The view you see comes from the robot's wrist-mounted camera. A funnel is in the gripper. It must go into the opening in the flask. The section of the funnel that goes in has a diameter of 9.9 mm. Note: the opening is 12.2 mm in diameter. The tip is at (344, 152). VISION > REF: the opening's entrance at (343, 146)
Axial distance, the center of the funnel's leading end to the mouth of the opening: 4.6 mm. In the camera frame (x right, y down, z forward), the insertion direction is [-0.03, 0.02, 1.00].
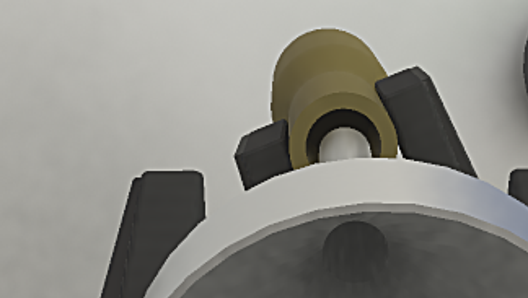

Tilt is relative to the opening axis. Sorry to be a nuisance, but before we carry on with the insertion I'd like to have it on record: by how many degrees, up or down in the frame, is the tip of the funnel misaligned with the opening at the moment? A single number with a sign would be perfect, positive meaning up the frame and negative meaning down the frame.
+10°
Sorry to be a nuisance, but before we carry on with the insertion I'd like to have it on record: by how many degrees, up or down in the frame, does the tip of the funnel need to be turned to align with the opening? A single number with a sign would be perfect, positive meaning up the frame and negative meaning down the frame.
-10°
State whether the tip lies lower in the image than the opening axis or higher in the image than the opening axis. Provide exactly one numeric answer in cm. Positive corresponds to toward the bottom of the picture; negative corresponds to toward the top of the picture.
-0.01
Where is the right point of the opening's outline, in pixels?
(381, 146)
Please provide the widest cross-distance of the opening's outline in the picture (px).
77
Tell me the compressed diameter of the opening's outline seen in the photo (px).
75
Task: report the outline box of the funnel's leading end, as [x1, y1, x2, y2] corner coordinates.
[319, 127, 369, 176]
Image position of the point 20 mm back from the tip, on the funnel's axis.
(350, 208)
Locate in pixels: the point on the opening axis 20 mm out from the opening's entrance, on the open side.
(351, 176)
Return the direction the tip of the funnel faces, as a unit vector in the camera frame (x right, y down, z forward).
[-0.02, -0.15, 0.99]
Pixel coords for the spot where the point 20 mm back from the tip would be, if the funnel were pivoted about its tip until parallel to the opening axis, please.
(352, 183)
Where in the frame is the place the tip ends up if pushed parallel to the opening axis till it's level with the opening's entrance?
(342, 145)
